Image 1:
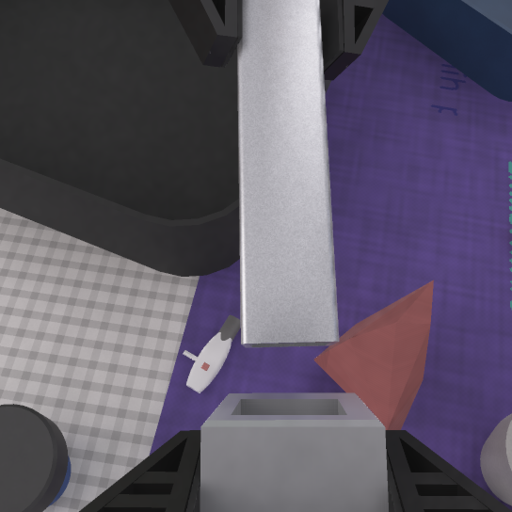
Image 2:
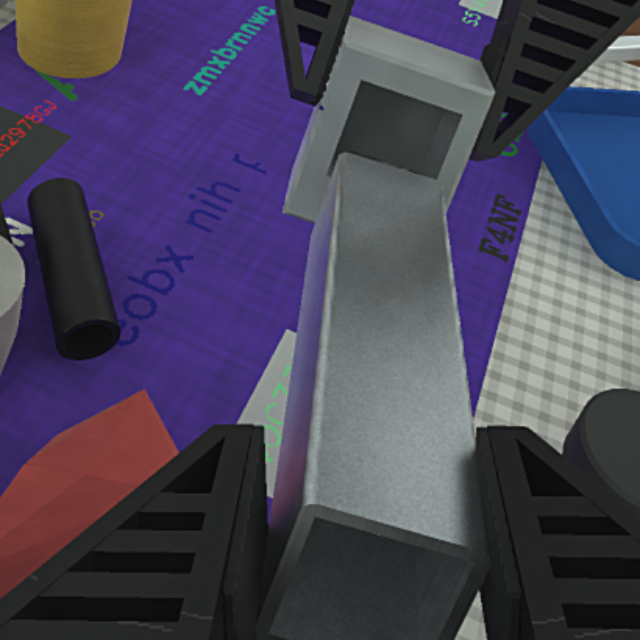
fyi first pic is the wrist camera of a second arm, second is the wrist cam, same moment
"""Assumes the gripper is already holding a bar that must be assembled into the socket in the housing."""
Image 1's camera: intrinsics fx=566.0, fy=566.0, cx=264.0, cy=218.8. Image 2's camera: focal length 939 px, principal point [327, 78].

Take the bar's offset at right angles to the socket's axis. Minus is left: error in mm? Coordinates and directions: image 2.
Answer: -4 mm
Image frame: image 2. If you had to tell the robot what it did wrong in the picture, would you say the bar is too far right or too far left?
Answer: I'd say it's too far left.
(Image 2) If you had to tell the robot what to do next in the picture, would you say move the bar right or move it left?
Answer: I'd say move it right.
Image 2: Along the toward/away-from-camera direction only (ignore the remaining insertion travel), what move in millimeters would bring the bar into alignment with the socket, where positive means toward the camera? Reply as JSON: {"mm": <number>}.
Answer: {"mm": 9}
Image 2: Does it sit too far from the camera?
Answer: Yes.
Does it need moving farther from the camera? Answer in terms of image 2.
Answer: No.
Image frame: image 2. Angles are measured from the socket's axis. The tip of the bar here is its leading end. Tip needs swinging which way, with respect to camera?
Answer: Away from the camera.
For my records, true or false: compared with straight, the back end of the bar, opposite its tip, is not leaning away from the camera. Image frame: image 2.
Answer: False
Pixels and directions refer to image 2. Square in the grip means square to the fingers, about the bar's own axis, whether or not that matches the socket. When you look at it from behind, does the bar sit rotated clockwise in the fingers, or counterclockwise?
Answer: clockwise
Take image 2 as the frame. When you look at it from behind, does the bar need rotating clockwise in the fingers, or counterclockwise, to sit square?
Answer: counterclockwise
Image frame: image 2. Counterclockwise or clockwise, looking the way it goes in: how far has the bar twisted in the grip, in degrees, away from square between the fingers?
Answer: clockwise, 18.5 degrees
